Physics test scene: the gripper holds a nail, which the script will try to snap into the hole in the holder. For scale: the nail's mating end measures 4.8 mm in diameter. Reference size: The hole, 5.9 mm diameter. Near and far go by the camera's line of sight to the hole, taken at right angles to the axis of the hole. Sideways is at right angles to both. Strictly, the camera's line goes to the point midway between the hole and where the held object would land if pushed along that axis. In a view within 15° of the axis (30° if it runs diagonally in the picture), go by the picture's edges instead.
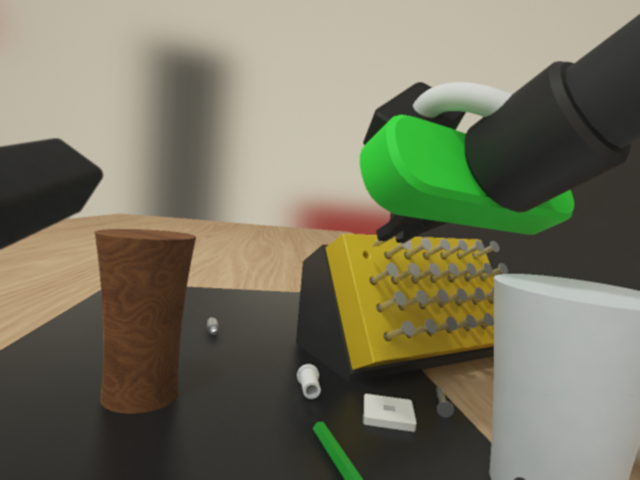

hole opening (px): (366, 255)
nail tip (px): (372, 246)
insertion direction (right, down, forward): [-0.48, 0.41, 0.78]
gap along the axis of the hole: 9.5 mm
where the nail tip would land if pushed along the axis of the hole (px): (365, 251)
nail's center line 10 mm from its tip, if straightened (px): (380, 240)

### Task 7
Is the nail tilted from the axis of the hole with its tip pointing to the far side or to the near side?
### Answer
far side

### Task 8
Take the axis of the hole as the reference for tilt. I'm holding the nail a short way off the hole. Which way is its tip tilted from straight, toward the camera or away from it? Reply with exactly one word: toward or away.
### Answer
away

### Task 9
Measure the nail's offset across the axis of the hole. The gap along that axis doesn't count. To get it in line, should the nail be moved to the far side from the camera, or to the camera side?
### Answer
To the camera side, 1.7 mm.

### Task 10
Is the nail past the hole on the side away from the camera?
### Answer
Yes
